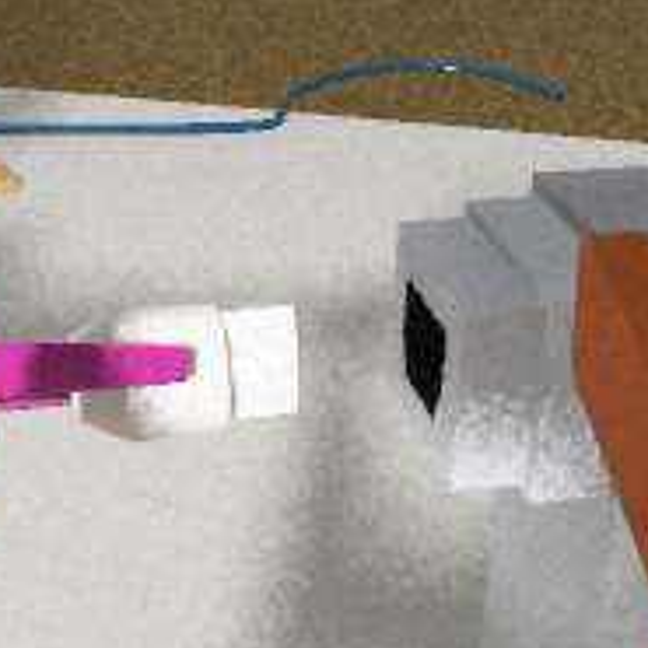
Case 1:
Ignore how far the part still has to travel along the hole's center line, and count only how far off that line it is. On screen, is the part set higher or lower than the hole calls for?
higher
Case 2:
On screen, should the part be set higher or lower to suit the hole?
lower
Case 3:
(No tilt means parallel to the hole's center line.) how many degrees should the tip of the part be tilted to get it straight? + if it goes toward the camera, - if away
+4°
